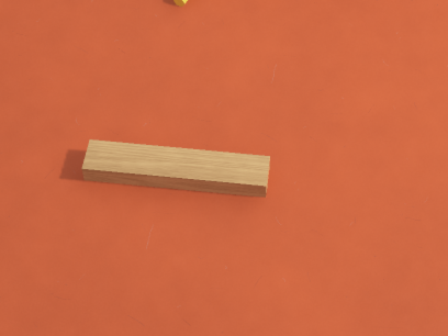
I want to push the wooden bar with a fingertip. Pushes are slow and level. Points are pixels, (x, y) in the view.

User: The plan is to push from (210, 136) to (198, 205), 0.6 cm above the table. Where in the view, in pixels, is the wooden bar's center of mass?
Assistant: (177, 168)

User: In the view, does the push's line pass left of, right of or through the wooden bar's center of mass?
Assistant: Right of it

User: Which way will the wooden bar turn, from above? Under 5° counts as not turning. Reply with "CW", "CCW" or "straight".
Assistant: CW
